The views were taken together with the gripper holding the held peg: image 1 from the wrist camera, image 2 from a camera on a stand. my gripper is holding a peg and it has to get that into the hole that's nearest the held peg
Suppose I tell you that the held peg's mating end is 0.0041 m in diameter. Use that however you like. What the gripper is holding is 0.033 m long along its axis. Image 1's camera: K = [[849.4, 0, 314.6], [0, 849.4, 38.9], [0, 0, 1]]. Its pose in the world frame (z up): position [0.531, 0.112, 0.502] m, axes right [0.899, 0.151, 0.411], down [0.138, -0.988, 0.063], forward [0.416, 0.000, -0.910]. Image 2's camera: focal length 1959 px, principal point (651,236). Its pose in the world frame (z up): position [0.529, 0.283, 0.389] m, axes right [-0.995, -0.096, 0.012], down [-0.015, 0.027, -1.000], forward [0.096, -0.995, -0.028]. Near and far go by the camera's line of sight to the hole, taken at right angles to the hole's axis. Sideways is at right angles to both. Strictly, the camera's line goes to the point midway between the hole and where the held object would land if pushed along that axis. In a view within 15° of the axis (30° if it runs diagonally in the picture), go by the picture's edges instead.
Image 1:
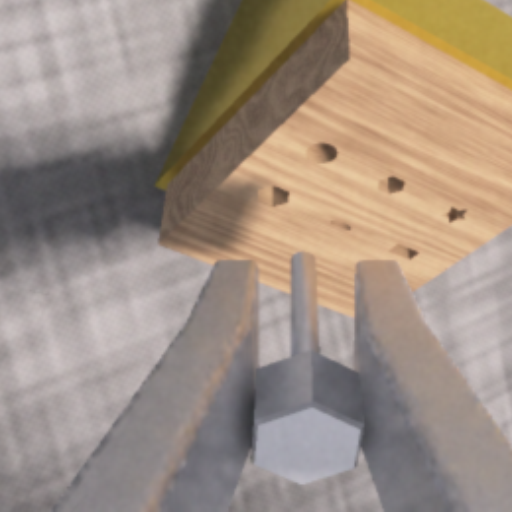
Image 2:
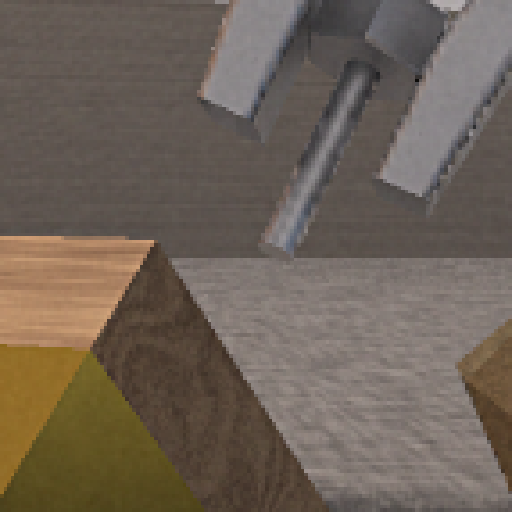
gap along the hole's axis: 20.6 mm
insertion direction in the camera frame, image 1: [0.00, -0.68, 0.74]
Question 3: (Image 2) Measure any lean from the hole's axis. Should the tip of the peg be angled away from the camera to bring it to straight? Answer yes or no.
no
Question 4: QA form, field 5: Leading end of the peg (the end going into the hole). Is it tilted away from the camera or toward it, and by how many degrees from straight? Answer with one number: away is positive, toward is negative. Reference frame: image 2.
15°
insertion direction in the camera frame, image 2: [-0.28, 0.73, -0.63]
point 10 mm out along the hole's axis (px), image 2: (210,306)
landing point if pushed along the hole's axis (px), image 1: (304,159)
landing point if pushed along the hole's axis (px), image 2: (194,401)
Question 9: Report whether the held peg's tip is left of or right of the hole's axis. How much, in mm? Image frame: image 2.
right, 3.2 mm
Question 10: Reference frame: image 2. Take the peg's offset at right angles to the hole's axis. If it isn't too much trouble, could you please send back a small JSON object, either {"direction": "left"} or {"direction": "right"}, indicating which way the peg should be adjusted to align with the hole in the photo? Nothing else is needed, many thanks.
{"direction": "left"}
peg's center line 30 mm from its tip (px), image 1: (306,427)
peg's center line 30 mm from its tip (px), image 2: (383,27)
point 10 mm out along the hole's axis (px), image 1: (322,200)
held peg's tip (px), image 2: (275,252)
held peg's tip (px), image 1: (303,261)
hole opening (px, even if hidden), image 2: (168,381)
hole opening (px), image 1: (321,153)
